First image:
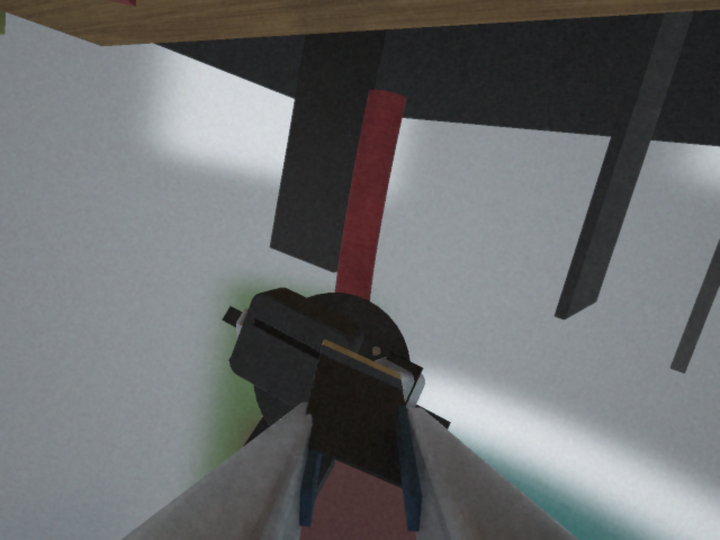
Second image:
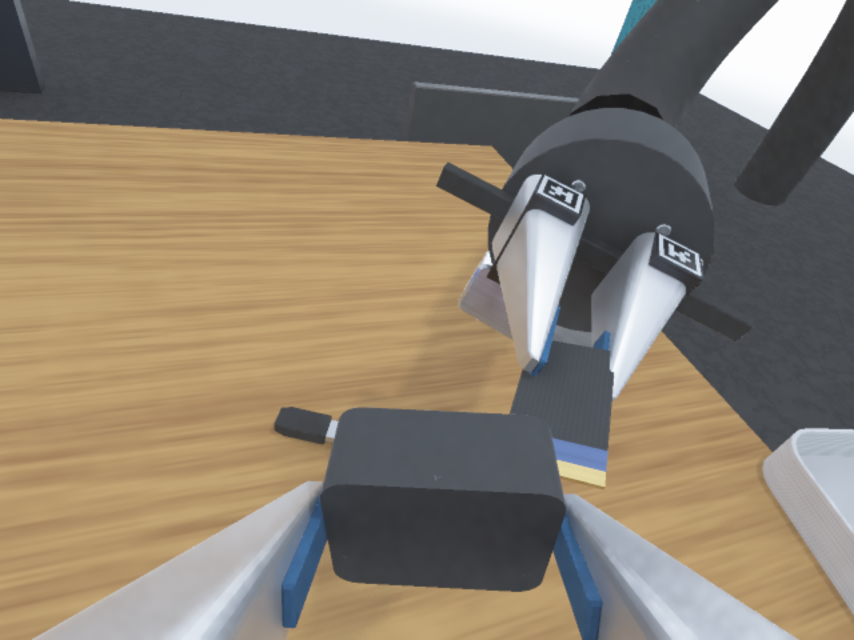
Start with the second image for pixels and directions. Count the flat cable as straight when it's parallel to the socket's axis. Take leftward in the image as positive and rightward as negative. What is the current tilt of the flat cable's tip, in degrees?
17°
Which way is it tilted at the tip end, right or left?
left
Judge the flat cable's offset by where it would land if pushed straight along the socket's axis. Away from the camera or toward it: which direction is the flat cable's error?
Away from the camera.
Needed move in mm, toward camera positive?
13.5 mm
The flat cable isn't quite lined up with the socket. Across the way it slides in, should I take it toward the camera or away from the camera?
toward
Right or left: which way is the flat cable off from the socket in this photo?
It's off to the right.
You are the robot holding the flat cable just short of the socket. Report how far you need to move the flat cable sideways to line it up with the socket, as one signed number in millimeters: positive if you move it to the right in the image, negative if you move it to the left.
-25.0 mm
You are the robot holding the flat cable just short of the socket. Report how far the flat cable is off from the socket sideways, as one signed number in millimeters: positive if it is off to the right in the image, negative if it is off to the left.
+25.0 mm
